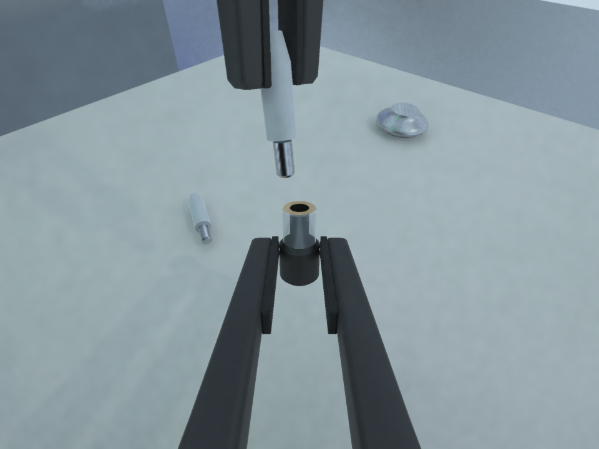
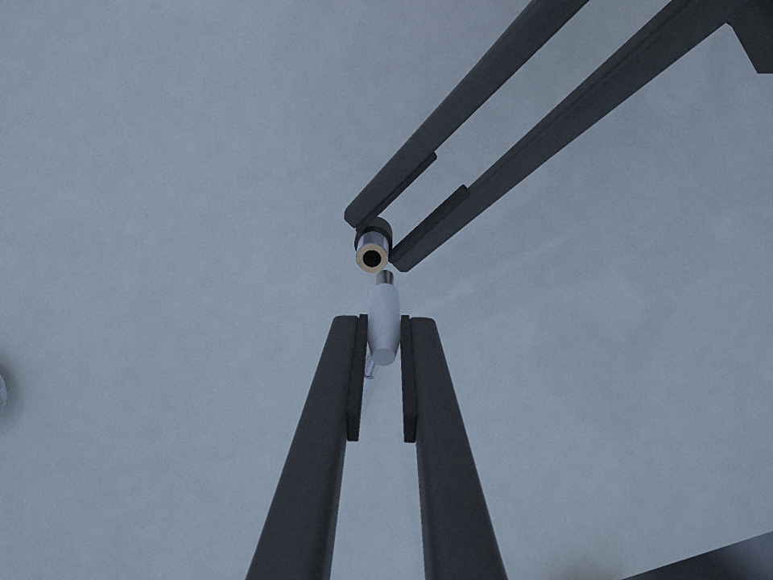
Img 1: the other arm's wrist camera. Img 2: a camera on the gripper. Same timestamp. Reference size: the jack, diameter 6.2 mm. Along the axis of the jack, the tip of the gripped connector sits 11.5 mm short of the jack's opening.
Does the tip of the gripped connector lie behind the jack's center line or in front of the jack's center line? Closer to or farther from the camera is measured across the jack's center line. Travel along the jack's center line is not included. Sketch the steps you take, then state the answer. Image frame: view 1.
View 1: tip at x=285, y=176, jack at x=299, y=207
View 2: tip at x=385, y=276, jack at x=371, y=258
Let g be the gap along the axis, d the offset away from view 1's camera, and s the offset to the right in view 1
s ≈ -4.0 mm
In view 1 it looks 9.4 mm out along the axis: 0.9 g + 0.43 d + 0.01 s = 9.4
In view 2 it looks 4.6 mm across the axis (right is positive): -0.61 d - 0.79 s = 4.6
Solving: g = 11.6 mm, d = -2.4 mm
=> In front

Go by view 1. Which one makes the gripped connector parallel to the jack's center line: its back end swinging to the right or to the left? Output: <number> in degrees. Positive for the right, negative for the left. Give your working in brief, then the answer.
Tip at x=285, y=176
30 mm back along its center line: x=274, y=63
If it were straight, that would be at x=283, y=63
The difference has a component of 9.8 px to the left
At about 3.92 px/mm, that's 9.8 / 3.92 = 2.5 mm
Its back end leans asin(2.5 / 30) = 5° that way, so its tip points to the right
=> 5

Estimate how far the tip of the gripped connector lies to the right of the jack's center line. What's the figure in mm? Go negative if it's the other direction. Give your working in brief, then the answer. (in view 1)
Tip at x=285, y=176, jack at x=299, y=207
Gap along the axis ≈ 11.5 mm
Pushed straight in, it lands at x=286, y=211
Its miss has a component of 12.8 px to the left
Scale that way ≈ 3.17 px/mm
Offset = 12.8 / 3.17 = 4.0 mm
=> -4.0

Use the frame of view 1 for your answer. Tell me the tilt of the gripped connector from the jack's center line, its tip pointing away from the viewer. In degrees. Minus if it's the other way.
-5
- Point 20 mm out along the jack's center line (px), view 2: x=369, y=284
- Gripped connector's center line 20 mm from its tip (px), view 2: x=384, y=314
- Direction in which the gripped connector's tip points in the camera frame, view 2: [0.01, -0.55, 0.84]
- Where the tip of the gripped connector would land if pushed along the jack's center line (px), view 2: x=385, y=261

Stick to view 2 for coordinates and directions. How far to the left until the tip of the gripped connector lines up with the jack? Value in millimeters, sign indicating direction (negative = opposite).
4.6

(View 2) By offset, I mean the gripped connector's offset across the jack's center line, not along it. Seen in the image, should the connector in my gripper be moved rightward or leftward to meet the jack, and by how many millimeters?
Leftward, 4.6 mm
